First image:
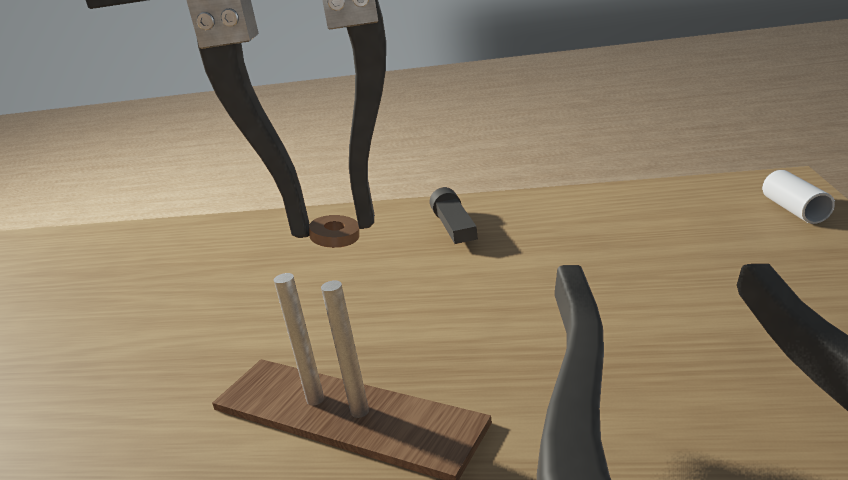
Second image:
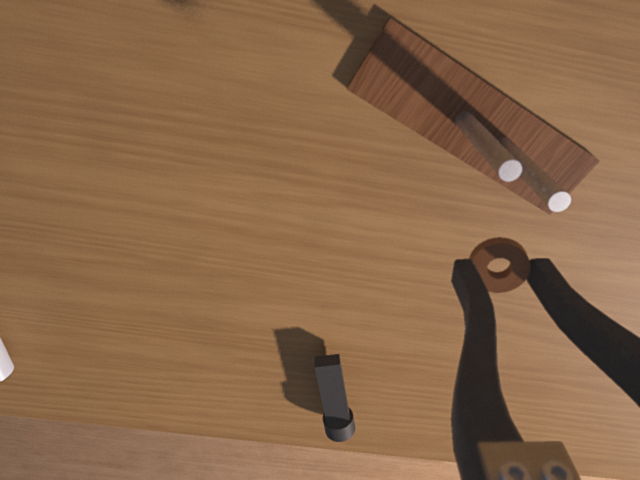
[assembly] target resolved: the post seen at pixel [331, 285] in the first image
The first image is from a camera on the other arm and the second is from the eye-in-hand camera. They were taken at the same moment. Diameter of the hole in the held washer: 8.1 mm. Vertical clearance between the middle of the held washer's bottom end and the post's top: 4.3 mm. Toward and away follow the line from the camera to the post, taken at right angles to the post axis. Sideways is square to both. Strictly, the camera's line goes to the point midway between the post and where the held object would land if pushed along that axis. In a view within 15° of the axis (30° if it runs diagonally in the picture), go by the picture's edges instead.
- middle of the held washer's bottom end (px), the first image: [334, 236]
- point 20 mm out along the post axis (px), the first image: [319, 235]
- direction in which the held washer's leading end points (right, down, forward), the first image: [-0.06, 0.89, 0.46]
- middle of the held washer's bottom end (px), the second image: [497, 261]
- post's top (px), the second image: [510, 170]
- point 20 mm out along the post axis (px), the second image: [534, 197]
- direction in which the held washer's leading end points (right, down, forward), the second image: [0.18, -0.46, 0.87]
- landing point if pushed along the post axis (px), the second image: [493, 255]
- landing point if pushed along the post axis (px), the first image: [336, 245]
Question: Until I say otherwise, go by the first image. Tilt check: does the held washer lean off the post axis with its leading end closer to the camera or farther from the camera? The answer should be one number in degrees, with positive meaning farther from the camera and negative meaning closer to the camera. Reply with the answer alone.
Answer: 4
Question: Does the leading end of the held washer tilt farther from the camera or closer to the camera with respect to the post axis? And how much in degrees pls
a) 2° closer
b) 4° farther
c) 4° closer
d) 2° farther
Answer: b
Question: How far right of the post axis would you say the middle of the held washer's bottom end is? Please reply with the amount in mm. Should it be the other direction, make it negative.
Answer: 5.2
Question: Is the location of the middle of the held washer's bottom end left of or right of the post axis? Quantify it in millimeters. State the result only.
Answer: right, 5.2 mm
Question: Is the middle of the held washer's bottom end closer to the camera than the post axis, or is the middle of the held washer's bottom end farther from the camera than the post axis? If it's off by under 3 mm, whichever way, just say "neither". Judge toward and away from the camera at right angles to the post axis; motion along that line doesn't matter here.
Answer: farther
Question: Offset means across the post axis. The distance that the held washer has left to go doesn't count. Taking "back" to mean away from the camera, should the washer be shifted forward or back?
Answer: forward
